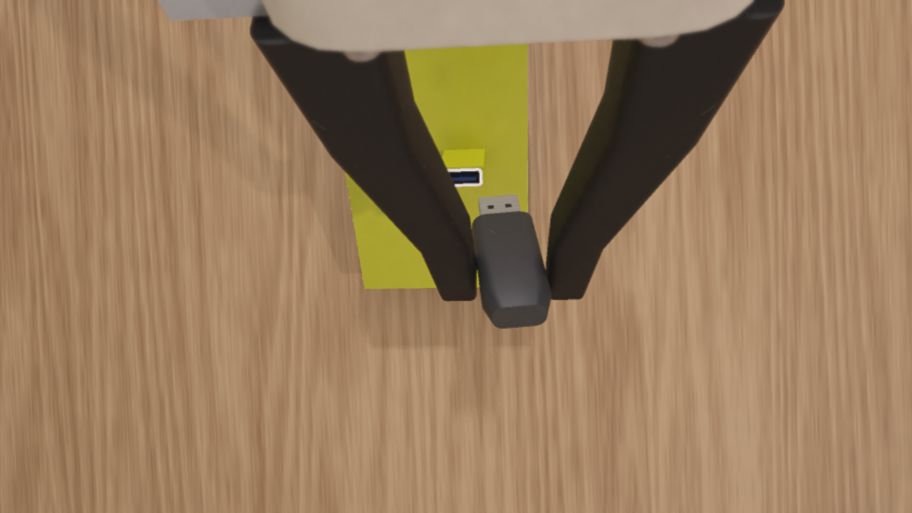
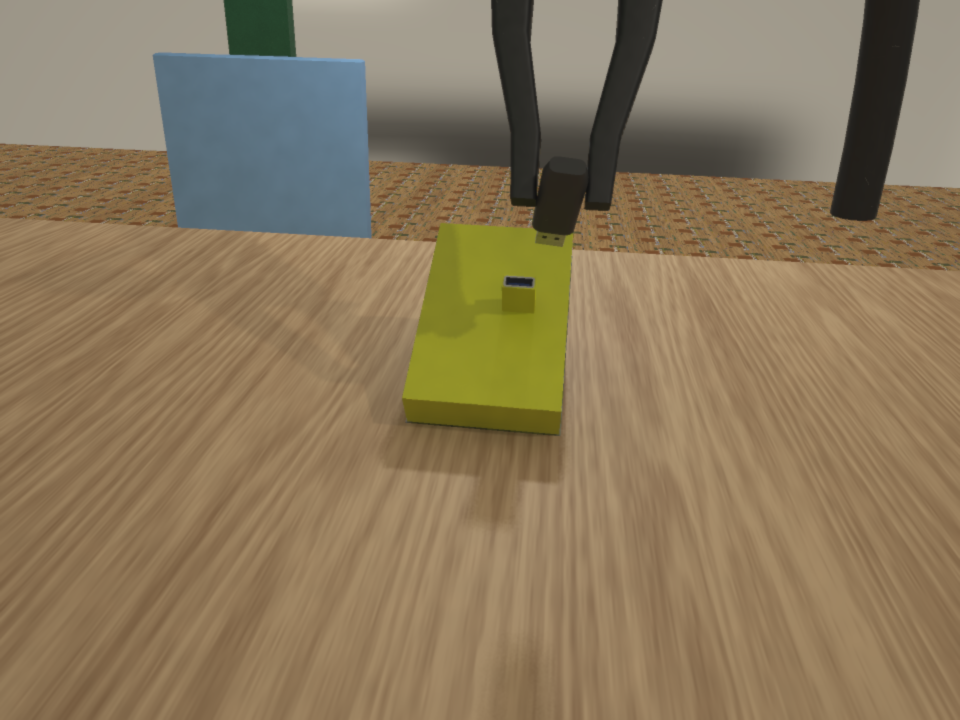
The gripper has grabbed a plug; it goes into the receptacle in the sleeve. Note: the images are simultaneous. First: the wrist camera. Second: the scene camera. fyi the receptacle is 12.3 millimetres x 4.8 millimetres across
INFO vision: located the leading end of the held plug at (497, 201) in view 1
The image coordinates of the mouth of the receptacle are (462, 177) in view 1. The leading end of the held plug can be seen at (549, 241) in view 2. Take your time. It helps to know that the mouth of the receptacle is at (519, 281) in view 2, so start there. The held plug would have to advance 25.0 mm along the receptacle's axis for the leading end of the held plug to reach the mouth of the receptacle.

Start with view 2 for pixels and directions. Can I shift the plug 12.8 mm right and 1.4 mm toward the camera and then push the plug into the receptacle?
No. That move goes the wrong way. Tilt the plug's rear end 5.9° left and 10.7° away from the camera, pivoting on its tip. Move the plug 12.8 mm left and 1.4 mm toward the camera. Then guide it straight in.
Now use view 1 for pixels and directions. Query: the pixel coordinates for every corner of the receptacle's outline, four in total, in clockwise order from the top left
(443, 171), (479, 170), (479, 183), (444, 184)
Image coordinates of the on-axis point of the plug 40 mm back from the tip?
(514, 290)
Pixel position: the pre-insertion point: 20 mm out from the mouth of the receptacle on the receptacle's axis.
(458, 202)
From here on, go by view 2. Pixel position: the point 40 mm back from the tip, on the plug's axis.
(563, 181)
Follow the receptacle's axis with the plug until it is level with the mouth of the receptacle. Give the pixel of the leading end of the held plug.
(547, 280)
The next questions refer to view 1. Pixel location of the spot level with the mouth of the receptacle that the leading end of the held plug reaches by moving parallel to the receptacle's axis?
(498, 170)
